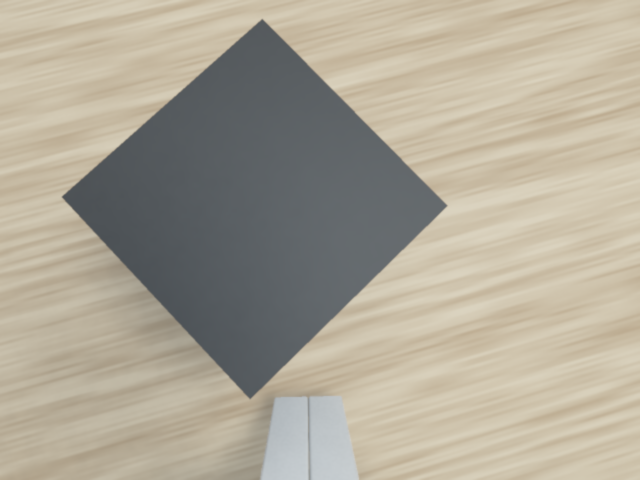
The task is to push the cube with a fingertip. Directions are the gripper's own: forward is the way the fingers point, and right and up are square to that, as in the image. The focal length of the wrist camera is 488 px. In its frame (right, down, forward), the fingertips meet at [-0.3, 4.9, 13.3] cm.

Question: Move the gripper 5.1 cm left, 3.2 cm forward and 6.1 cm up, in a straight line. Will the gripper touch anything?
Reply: Yes.
